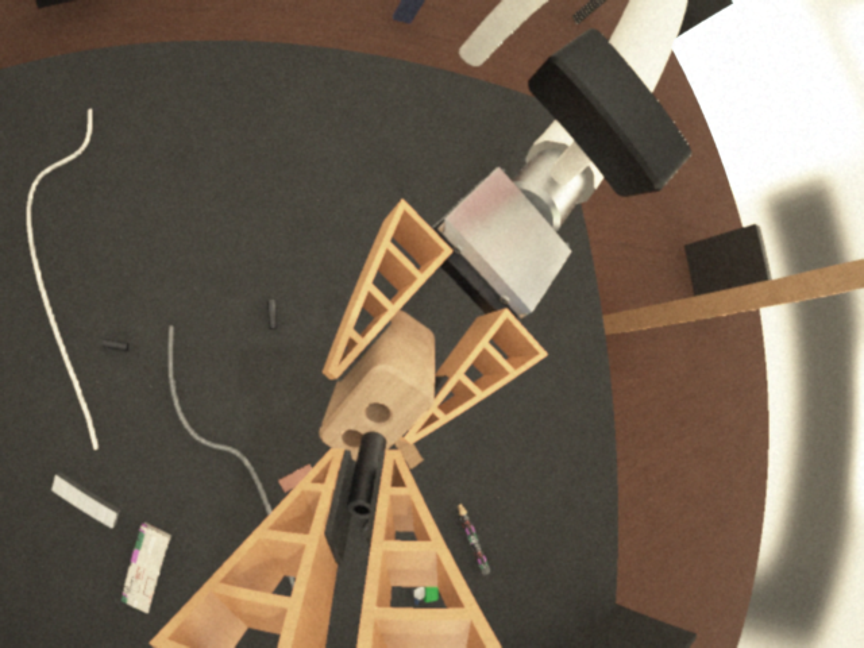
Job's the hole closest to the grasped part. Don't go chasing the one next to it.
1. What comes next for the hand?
It's lined up and straight, so push it straight in.
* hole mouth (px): (377, 414)
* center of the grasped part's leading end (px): (373, 440)
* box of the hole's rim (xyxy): [364, 404, 390, 424]
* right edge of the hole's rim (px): (390, 417)
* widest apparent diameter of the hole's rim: 26 px
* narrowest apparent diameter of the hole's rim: 20 px
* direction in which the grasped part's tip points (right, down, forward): [0.00, -0.44, 0.90]
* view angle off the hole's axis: 40°
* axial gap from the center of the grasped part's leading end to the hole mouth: 15.0 mm
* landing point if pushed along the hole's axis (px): (378, 414)
